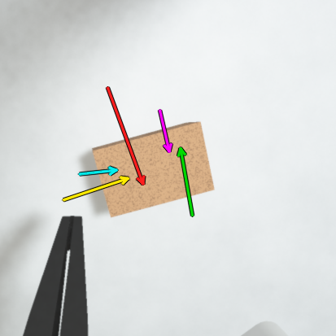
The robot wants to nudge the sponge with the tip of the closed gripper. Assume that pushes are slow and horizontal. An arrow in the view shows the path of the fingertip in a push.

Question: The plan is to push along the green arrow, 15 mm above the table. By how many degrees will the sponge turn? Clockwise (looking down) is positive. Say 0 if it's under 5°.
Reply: -36
